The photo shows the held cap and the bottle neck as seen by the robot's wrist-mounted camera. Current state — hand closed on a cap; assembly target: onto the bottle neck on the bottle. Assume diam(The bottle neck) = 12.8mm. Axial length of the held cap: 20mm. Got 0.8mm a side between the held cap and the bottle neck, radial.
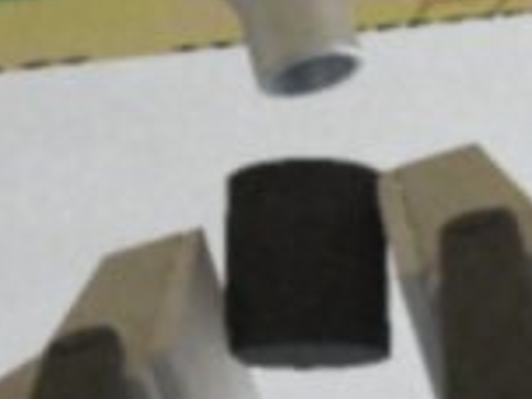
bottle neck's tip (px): [311, 75]
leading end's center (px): [305, 179]
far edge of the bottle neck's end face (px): [316, 94]
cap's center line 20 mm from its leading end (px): [308, 356]
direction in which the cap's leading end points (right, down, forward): [-0.01, -0.95, 0.32]
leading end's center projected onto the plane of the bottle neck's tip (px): [279, 86]
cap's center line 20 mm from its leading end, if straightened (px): [353, 349]
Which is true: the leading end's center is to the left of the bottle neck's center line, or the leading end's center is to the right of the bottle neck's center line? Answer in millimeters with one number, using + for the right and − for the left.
-4
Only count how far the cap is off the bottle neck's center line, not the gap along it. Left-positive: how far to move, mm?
-4 mm
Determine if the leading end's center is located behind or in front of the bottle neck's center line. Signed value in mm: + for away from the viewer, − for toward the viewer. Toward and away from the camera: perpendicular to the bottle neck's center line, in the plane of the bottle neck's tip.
1
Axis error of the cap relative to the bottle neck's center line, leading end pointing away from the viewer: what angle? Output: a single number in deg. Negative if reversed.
-1
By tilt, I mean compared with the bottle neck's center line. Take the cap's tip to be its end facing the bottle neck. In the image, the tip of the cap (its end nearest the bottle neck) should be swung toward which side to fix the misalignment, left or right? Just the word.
left
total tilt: 14°
